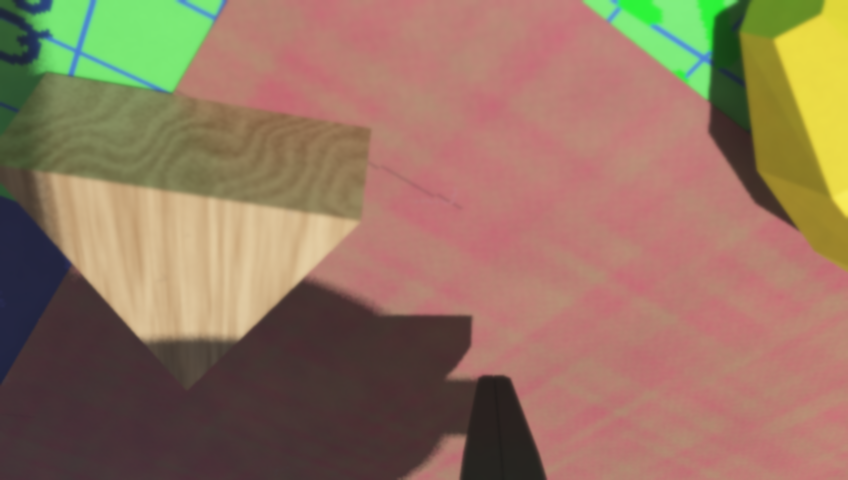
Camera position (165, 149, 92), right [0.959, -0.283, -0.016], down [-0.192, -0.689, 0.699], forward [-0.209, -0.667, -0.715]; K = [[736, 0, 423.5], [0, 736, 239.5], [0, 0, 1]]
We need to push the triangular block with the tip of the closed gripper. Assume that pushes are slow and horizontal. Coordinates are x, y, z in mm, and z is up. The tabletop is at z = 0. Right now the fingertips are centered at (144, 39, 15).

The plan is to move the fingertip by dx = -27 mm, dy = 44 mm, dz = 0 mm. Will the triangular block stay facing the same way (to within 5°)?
No.

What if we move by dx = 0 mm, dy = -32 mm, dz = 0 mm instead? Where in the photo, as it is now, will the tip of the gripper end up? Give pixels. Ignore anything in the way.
(526, 471)
